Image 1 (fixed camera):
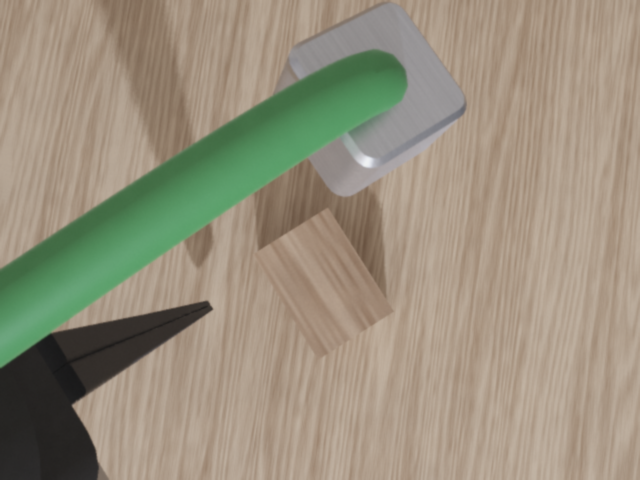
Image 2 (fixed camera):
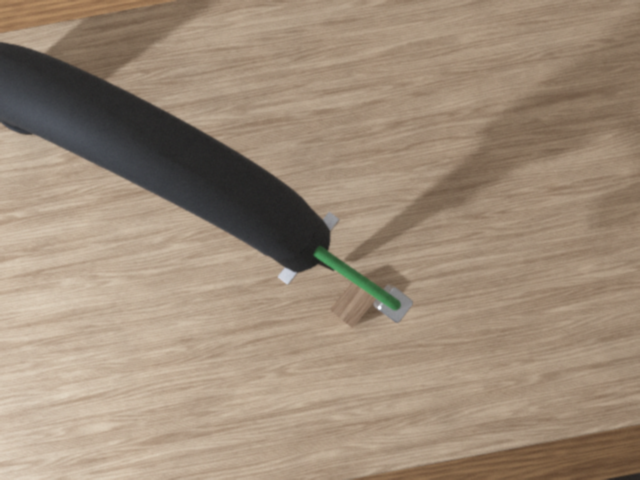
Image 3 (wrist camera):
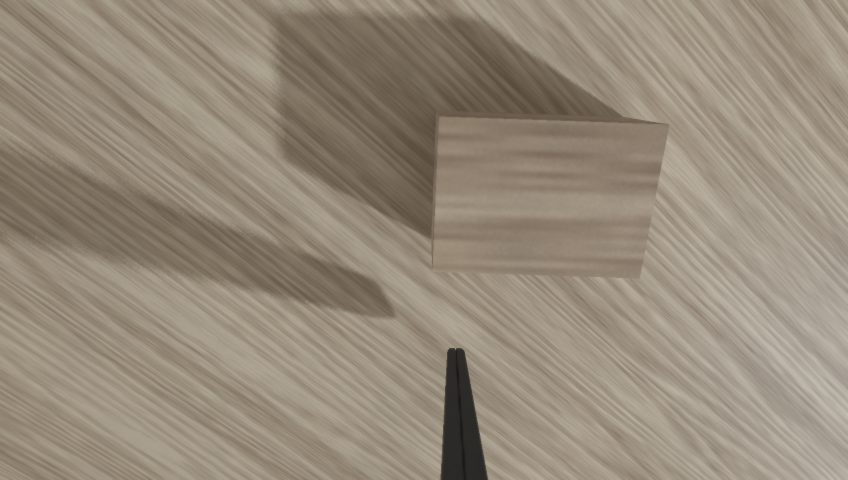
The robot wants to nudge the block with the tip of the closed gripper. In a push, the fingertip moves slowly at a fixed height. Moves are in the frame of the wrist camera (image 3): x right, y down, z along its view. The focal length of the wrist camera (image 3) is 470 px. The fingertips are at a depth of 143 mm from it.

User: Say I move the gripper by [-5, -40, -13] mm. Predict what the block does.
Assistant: It slides, and turns clockwise by about 20° (seen from above).
